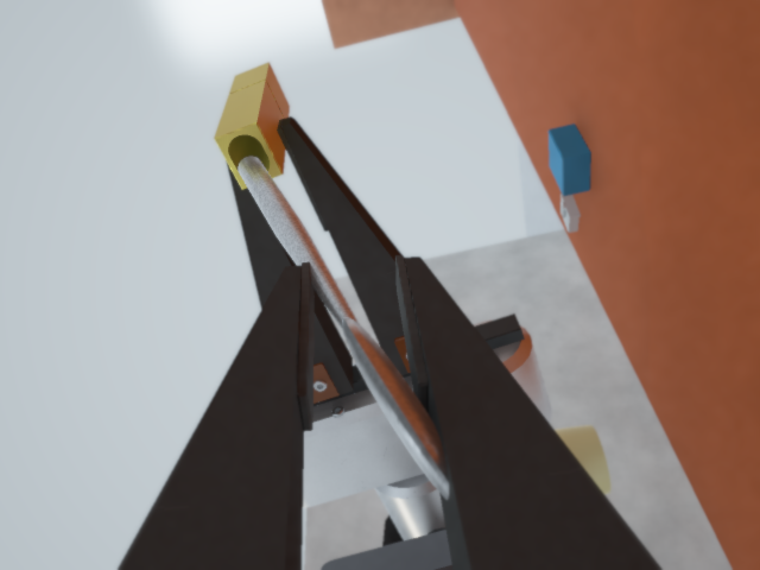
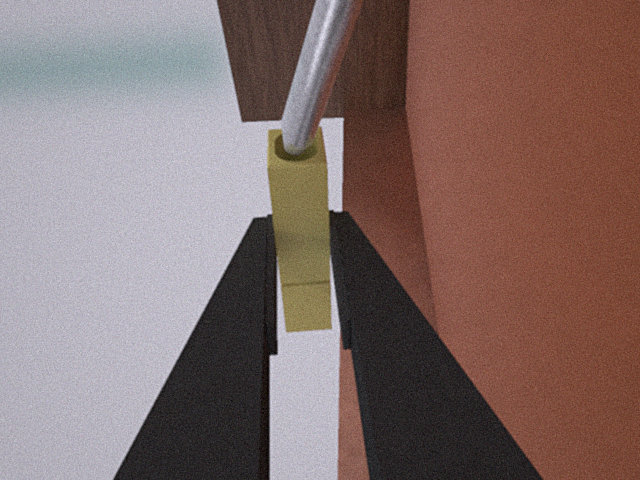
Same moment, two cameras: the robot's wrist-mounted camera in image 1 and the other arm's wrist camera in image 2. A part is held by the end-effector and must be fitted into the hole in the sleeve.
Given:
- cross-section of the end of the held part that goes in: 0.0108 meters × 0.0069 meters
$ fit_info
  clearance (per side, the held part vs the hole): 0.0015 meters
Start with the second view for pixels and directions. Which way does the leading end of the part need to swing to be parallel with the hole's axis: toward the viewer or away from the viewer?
Toward
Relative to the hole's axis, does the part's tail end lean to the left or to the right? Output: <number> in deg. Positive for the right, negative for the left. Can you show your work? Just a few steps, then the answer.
Leading end at (292,145)
30 mm back along its center line: (333,17)
If it were straight, that would be at (282,5)
The difference has a component of 49.9 px to the right
At about 5.39 px/mm, that's 49.9 / 5.39 = 9.3 mm
Its tail end leans asin(9.3 / 30) = 18° that way, so its leading end points to the left
So: 18
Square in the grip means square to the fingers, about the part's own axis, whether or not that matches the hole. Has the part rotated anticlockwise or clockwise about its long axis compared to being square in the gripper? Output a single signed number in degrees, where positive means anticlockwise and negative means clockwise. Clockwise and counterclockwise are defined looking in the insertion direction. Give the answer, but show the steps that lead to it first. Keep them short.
Across its leading end, its midline runs from (283,144) to (301,146)
Square in the fingers, that would run from (284,142) to (301,149)
So it's rolled about 22° anticlockwise
So: 22
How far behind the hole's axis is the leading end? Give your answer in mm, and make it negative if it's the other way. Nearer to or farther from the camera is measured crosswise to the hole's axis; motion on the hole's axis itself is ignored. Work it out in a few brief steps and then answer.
The second view: leading end at (292,145), hole at (295,145)
The first view: leading end at (250,167), hole at (249,157)
Let g be the gap along the axis, d the offset away from the second view's camera, and s the offset to the right in the second view
s ≈ -0.7 mm
In the second view it looks 0.0 mm out along the axis: 0.86 g + 0.51 d = 0.0
In the first view it looks 2.7 mm out along the axis: 0.42 g - 0.72 d - 0.55 s = 2.7
Solving: g = 1.4 mm, d = -2.4 mm
So: -2.4
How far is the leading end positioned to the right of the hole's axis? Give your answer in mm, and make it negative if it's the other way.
-0.7
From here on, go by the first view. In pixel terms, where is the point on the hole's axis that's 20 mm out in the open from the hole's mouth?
(242,190)
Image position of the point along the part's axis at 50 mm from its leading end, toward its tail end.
(306,256)
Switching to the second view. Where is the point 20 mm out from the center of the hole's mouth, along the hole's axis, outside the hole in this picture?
(289,60)
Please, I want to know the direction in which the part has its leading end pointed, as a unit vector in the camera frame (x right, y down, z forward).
[-0.29, 0.66, 0.69]
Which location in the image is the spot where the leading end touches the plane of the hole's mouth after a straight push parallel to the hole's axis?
(293,151)
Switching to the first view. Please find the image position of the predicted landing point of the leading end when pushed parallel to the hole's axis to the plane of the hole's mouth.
(250,165)
